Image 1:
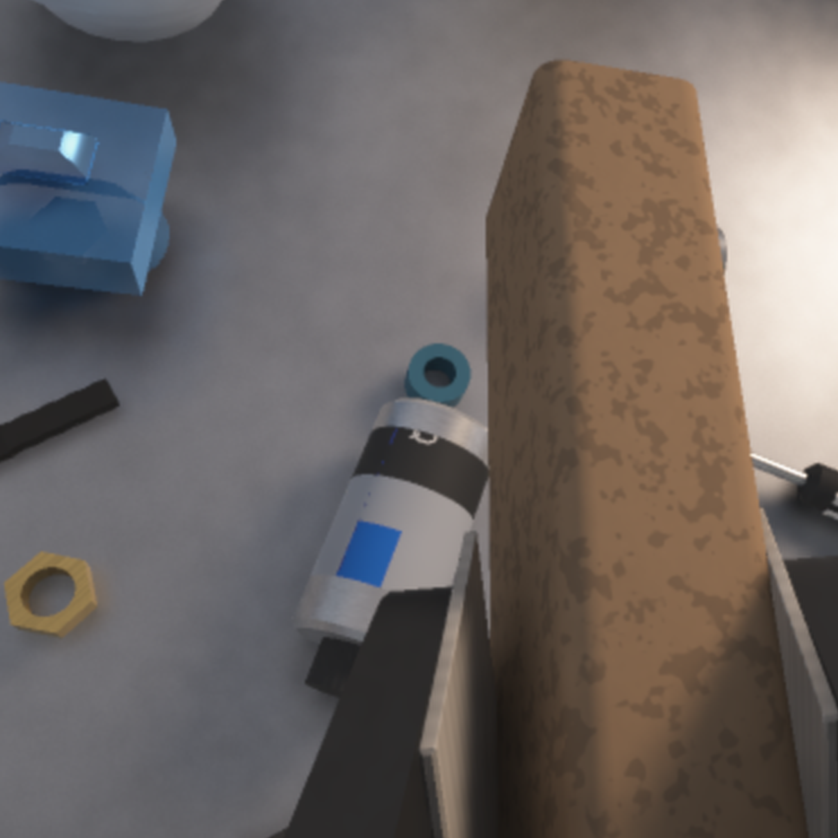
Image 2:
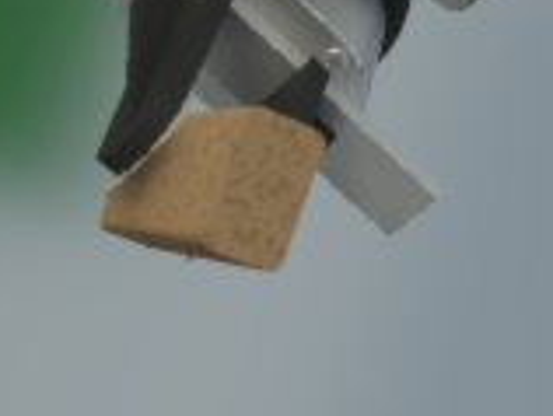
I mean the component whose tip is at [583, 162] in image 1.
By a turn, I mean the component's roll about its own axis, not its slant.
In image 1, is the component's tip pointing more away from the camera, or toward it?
Away
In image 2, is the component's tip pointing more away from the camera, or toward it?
Toward
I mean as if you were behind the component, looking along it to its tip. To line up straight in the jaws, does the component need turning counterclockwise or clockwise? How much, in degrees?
18.5 degrees counterclockwise
